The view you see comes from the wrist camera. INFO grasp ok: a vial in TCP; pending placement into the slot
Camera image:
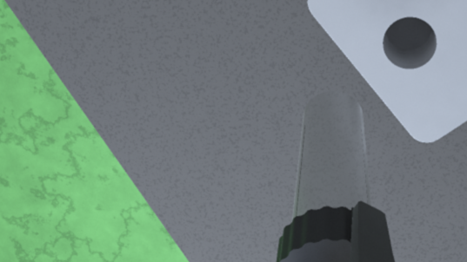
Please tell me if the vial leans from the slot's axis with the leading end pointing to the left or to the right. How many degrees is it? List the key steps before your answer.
Leading end at (333, 116)
50 mm back along its center line: (332, 190)
If it were straight, that would be at (315, 170)
The difference has a component of 19.7 px to the right
At about 2.86 px/mm, that's 19.7 / 2.86 = 6.9 mm
Its tail end leans asin(6.9 / 50) = 8° that way, so its leading end points to the left
=> 8° left
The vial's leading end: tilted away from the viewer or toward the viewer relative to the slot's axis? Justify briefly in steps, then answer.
Leading end at (333, 116)
50 mm back along its center line: (332, 190)
If it were straight, that would be at (315, 170)
The difference has a component of 18.4 px away from the viewer
At about 2.51 px/mm, that's 18.4 / 2.51 = 7.3 mm
Its tail end leans asin(7.3 / 50) = 8° that way, so its leading end points toward the viewer
=> Toward
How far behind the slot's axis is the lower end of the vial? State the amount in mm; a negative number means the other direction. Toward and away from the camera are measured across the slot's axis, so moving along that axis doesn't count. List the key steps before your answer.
Leading end at (333, 116), slot at (409, 43)
Gap along the axis ≈ 46.5 mm
Pushed straight in, it lands at (344, 82)
Its miss has a component of 48.7 px away from the viewer
Scale that way ≈ 1.85 px/mm
Offset = 48.7 / 1.85 = 26.3 mm
=> +26.3
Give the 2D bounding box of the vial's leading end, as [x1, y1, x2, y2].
[306, 92, 359, 138]
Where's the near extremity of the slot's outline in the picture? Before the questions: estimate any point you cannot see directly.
(414, 17)
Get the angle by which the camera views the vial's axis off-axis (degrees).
32
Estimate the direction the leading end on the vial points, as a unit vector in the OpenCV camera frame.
[-0.03, -0.48, 0.87]
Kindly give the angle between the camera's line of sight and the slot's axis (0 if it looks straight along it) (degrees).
14
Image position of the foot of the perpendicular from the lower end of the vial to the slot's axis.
(411, 70)
